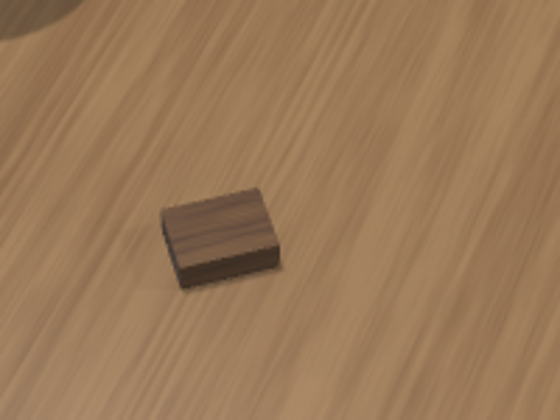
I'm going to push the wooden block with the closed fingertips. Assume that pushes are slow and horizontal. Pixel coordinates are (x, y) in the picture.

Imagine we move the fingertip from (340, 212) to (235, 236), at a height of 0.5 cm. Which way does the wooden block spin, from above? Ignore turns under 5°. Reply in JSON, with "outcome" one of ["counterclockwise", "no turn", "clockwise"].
{"outcome": "no turn"}

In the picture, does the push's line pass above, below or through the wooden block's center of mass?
Through it

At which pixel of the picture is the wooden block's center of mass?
(219, 238)
